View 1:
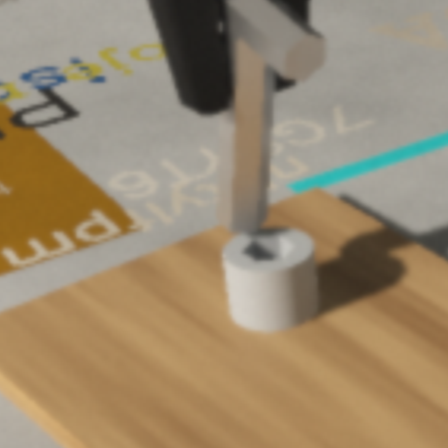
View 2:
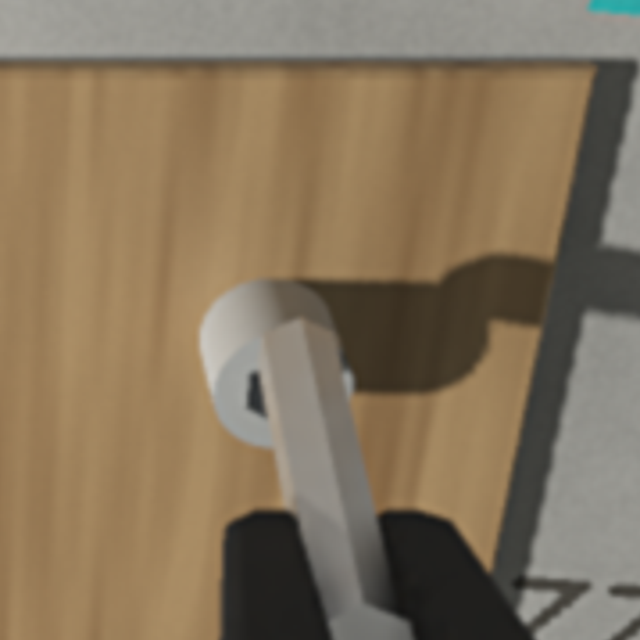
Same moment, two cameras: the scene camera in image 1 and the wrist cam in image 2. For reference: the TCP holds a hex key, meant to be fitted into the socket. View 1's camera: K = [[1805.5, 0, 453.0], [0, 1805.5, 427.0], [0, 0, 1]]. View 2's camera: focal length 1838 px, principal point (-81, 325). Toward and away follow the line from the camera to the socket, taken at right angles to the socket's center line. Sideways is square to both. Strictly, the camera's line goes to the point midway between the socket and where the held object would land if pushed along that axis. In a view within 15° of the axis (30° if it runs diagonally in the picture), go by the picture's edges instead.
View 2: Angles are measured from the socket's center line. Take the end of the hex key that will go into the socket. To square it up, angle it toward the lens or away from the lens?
Away from the lens

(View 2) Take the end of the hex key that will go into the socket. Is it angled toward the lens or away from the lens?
Toward the lens

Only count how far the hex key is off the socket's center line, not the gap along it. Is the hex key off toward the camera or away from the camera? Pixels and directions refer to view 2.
toward the camera

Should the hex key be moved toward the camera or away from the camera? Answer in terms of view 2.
away from the camera

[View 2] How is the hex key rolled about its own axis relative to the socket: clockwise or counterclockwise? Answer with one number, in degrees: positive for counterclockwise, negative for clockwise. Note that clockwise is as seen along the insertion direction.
0

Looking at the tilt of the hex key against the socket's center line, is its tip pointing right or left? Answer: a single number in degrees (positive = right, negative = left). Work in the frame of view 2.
4

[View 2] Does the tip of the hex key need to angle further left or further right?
Further left
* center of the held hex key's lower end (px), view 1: (242, 220)
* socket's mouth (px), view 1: (268, 248)
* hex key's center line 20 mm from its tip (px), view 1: (246, 105)
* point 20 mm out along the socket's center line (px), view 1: (253, 118)
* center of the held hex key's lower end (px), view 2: (294, 343)
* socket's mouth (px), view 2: (282, 390)
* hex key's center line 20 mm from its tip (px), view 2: (331, 518)
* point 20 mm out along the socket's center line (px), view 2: (323, 523)
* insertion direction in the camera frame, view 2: [0.00, -0.52, 0.85]
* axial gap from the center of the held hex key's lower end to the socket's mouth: 1.9 mm
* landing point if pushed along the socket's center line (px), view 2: (290, 331)
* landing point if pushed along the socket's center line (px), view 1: (243, 232)

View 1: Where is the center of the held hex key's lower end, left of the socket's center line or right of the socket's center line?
left
